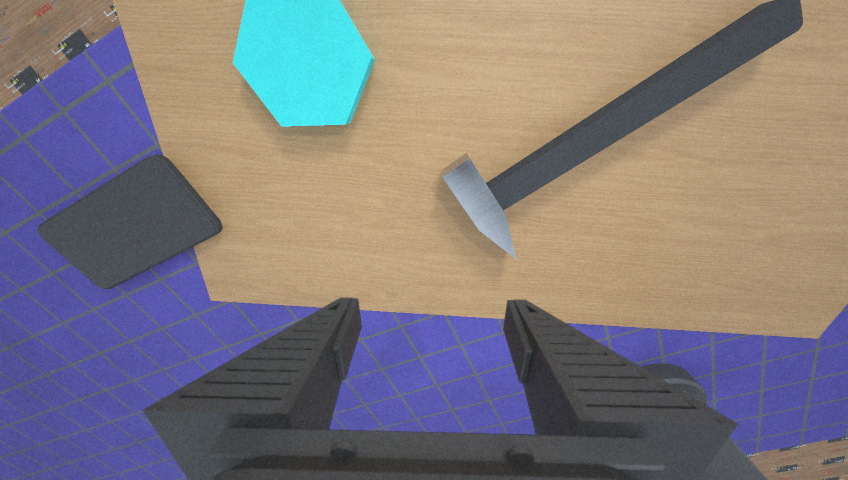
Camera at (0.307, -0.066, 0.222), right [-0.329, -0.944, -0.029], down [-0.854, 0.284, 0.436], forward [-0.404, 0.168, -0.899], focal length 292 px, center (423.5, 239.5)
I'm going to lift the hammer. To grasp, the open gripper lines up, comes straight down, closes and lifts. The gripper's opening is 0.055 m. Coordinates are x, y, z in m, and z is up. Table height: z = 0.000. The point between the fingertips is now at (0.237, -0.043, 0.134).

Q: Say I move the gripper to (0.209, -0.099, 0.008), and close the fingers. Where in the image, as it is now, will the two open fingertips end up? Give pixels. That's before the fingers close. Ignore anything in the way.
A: (477, 215) and (549, 215)

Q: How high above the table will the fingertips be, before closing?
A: 0.008 m

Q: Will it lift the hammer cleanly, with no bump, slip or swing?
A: No.

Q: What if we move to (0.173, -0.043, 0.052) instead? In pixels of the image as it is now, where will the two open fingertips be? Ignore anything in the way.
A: (422, 305) and (499, 305)

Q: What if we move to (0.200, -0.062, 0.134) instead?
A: (438, 367) and (570, 369)

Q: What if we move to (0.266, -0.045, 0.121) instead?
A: (342, 232) and (486, 233)

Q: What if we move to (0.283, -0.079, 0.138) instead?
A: (408, 171) and (602, 171)

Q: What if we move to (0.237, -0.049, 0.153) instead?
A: (364, 347) and (538, 350)

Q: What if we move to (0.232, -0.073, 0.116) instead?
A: (438, 277) and (568, 278)

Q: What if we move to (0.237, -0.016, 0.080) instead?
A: (339, 261) and (437, 261)

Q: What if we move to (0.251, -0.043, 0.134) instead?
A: (344, 283) and (496, 284)
